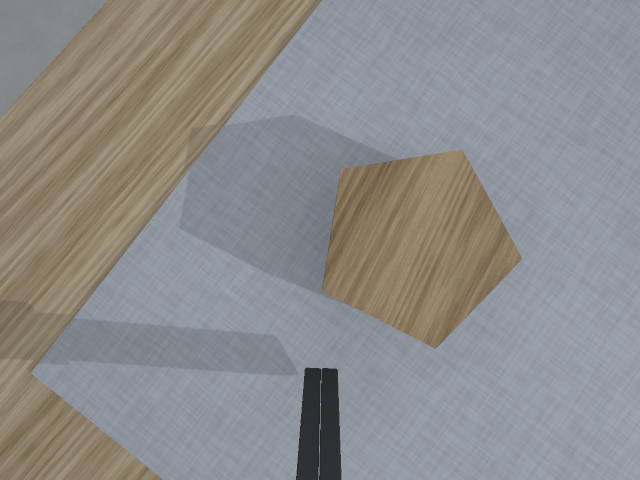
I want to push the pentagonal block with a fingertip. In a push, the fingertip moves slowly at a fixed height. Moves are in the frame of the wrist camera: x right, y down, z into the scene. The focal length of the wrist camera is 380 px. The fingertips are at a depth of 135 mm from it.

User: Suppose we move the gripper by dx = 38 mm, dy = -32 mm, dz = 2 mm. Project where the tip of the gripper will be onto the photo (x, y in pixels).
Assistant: [428, 290]

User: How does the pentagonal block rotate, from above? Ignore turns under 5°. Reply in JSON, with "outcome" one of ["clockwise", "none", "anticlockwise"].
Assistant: {"outcome": "anticlockwise"}

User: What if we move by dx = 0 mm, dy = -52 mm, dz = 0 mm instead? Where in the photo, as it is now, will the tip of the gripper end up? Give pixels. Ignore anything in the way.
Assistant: [321, 234]

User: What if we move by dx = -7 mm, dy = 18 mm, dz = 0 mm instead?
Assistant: [301, 432]
